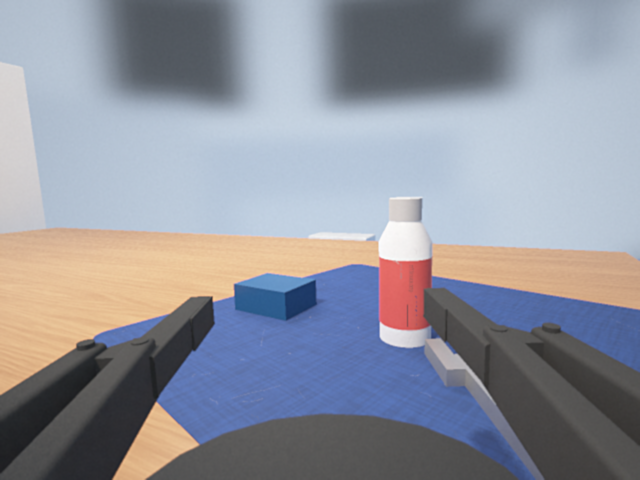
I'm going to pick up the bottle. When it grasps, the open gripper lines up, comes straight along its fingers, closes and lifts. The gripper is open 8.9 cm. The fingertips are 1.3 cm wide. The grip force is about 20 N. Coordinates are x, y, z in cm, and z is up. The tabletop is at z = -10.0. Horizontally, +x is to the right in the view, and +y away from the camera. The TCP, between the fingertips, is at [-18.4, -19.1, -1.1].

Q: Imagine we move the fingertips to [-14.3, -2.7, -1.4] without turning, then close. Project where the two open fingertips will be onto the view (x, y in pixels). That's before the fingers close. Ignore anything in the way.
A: [316, 247] and [418, 243]

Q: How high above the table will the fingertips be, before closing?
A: 8.6 cm

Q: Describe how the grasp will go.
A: A finger hits the bottle on the way in.
